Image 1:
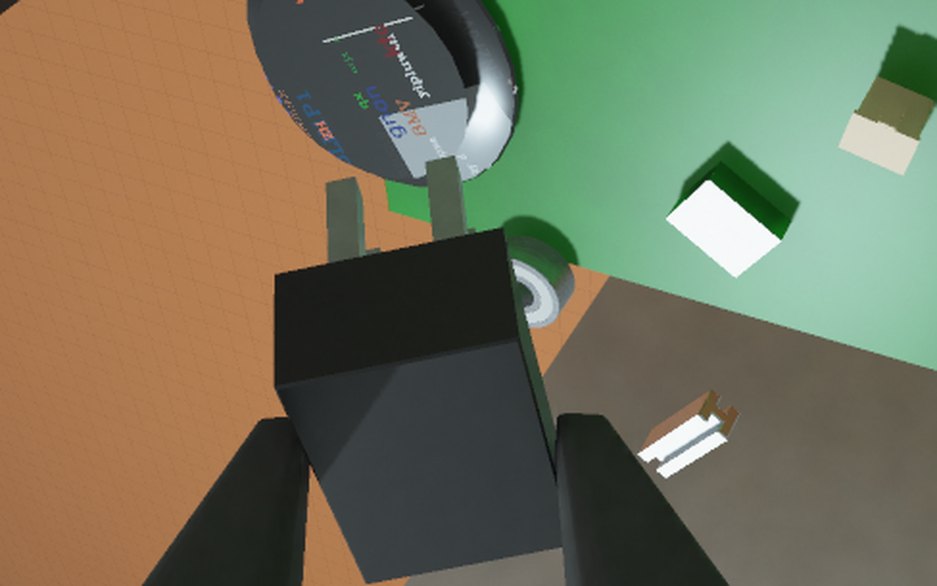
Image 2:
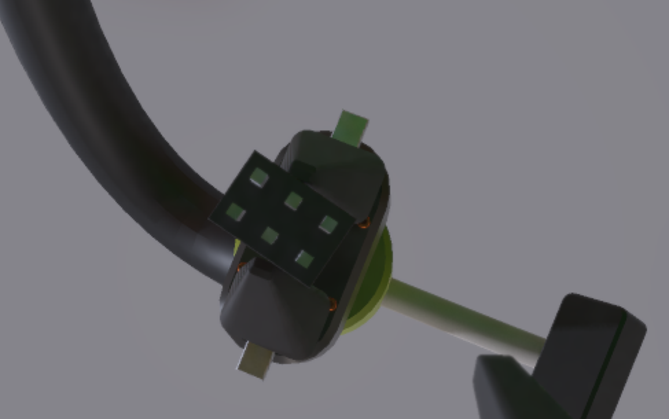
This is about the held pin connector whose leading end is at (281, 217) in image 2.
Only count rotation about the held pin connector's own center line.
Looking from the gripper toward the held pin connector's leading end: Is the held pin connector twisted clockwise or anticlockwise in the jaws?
anticlockwise
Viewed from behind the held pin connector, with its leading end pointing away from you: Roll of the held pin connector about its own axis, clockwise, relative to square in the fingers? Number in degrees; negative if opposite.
-12
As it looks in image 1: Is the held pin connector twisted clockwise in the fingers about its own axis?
no
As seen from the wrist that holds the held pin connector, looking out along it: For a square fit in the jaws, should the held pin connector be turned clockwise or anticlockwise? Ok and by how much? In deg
clockwise, 12°
